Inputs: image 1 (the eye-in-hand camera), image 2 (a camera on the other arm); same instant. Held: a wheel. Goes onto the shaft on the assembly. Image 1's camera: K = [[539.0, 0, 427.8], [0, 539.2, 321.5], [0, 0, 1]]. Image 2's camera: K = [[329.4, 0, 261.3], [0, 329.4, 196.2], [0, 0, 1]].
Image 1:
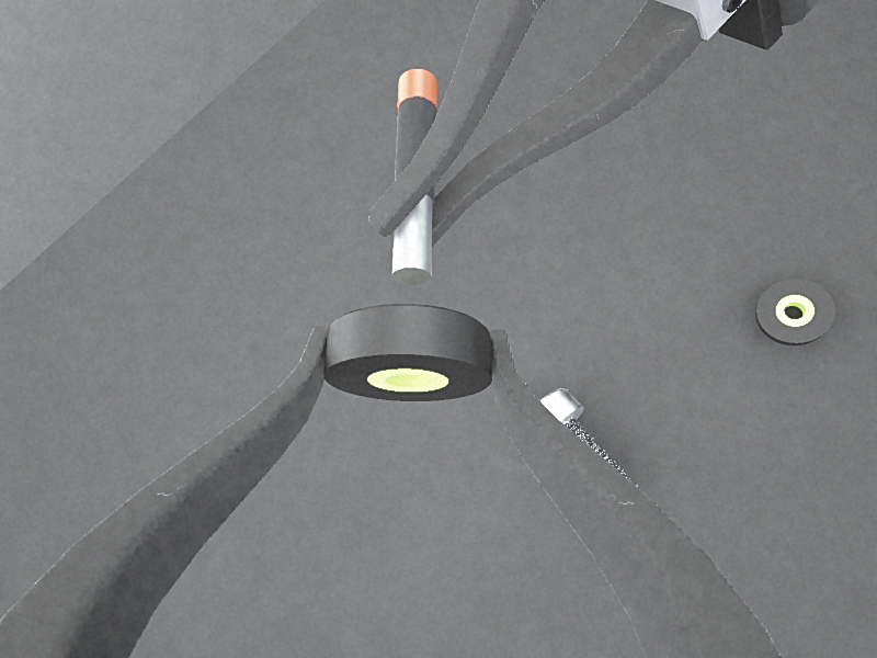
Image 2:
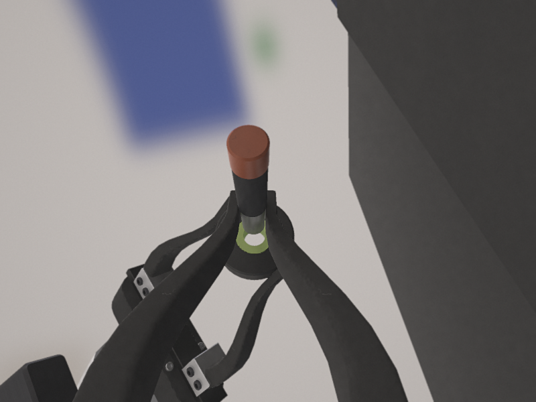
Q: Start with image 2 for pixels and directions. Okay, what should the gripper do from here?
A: It's lined up and straight, so guide it straight on.

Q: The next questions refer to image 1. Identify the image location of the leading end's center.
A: [409, 335]

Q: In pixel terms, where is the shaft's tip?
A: [411, 276]

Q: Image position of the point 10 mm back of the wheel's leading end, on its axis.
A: [408, 376]

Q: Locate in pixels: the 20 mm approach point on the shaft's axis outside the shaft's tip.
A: [408, 354]

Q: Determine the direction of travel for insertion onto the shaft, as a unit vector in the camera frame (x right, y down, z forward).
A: [0.02, -0.93, 0.37]

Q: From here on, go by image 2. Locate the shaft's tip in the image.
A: [253, 223]

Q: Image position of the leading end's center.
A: [254, 234]

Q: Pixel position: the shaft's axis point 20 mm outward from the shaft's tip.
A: [254, 237]

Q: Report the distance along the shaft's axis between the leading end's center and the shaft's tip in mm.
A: 15.3 mm

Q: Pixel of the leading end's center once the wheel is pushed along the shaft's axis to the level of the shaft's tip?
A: [253, 223]

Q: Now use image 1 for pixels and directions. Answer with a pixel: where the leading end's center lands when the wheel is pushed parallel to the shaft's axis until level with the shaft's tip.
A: [411, 276]

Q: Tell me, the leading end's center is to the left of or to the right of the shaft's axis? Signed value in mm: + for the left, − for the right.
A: 0.0

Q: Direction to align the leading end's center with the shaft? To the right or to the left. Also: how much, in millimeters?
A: 0.0 mm
